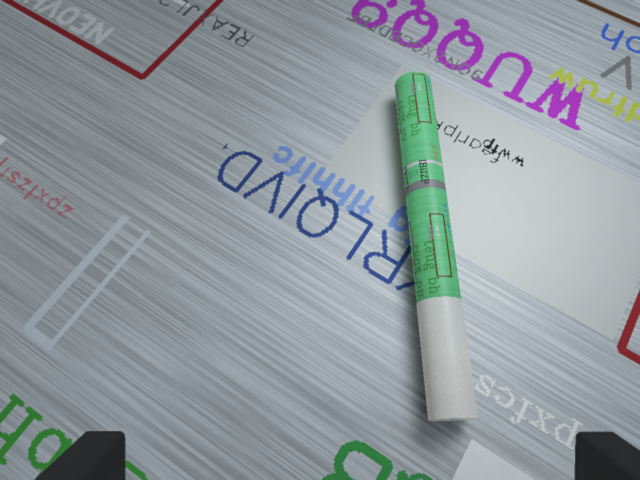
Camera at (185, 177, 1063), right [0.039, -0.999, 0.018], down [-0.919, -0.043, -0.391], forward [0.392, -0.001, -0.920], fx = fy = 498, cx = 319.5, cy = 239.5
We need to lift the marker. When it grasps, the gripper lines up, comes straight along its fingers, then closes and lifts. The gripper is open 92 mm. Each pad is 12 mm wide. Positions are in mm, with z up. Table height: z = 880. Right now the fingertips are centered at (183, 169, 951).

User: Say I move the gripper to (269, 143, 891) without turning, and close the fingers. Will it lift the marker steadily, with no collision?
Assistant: Yes

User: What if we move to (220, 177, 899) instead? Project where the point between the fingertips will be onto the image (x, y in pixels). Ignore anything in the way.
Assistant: (316, 338)

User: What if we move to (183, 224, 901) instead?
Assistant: (152, 453)

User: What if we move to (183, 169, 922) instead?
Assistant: (343, 462)

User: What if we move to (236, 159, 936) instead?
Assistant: (385, 253)
